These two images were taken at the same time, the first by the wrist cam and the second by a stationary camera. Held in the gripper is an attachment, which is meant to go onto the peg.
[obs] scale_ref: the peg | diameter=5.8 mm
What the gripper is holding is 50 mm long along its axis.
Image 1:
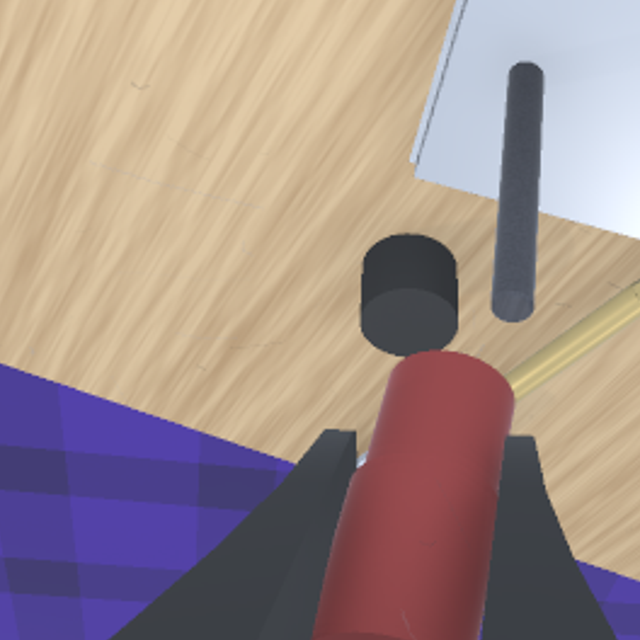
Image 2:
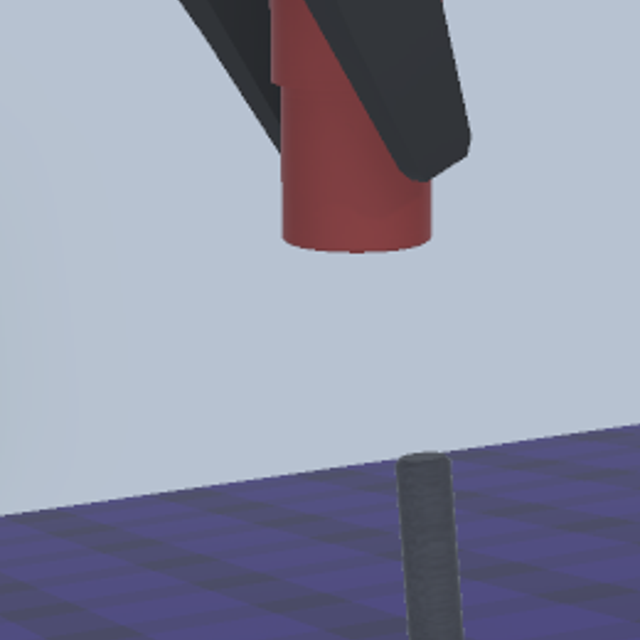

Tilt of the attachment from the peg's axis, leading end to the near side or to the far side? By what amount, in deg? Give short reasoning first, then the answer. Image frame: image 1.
If it were straight, the attachment would be seen about 48° from end-on
It's seen about 50° from end-on
Its back end leans 50 - 48 = 2° to the far side, so its leading end points to the near side
Answer: 2° to the near side
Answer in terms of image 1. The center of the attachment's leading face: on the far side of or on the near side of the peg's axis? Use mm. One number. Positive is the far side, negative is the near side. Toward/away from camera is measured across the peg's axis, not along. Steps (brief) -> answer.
Image 1: leading end at (452, 393), peg at (512, 309)
Image 2: leading end at (356, 239), peg at (422, 456)
Let g be the gap along the axis, d the offset away from image 1's camera, and s the offset to the right in image 1
s ≈ -6.4 mm
In image 1 it looks 9.7 mm out along the axis: 0.69 g + 0.72 d + 0.02 s = 9.7
In image 2 it looks 21.3 mm out along the axis: 0.98 g + 0.1 d + 0.16 s = 21.3
Solving: g = 23.7 mm, d = -9.1 mm
Answer: -9.1
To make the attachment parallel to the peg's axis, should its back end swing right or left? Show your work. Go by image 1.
Leading end at (452, 393)
30 mm back along its center line: (396, 624)
If it were straight, that would be at (429, 624)
The difference has a component of 33.2 px left
At about 10.41 px/mm, that's 33.2 / 10.41 = 3.2 mm
Its back end leans asin(3.2 / 30) = 6° that way, so its leading end points right
Answer: Right
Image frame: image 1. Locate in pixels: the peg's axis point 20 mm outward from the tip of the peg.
(505, 426)
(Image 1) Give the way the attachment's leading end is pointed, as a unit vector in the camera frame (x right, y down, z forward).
[0.14, -0.78, 0.61]
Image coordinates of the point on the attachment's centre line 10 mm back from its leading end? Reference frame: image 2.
(356, 135)
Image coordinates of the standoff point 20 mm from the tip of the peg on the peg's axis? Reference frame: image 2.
(407, 260)
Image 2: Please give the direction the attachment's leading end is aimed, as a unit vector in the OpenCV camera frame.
[0.00, 0.96, 0.29]
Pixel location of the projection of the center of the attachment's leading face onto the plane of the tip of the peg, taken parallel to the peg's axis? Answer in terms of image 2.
(375, 479)
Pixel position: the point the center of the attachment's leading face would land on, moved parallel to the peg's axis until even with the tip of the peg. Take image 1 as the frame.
(466, 252)
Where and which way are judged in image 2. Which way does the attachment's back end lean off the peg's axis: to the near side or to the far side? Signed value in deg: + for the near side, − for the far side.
5
